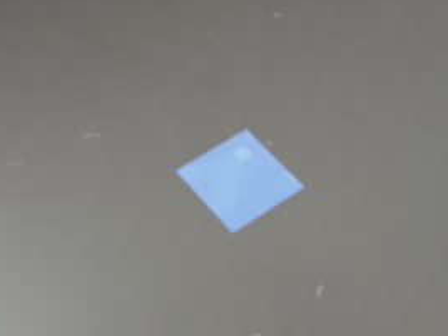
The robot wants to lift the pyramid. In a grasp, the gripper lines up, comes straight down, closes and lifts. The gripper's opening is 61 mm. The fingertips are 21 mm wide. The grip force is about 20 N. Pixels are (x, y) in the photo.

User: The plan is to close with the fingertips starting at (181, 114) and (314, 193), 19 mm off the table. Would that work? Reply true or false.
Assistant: false
